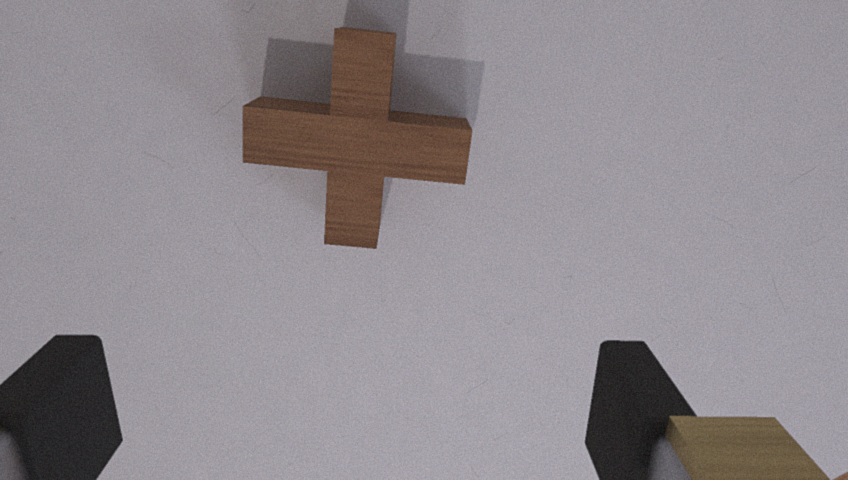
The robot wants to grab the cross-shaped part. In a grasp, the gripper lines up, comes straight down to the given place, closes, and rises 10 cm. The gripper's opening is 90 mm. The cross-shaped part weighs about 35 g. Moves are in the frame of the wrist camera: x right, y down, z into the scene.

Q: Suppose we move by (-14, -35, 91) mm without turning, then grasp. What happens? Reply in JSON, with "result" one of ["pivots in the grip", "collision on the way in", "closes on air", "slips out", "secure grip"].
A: {"result": "closes on air"}
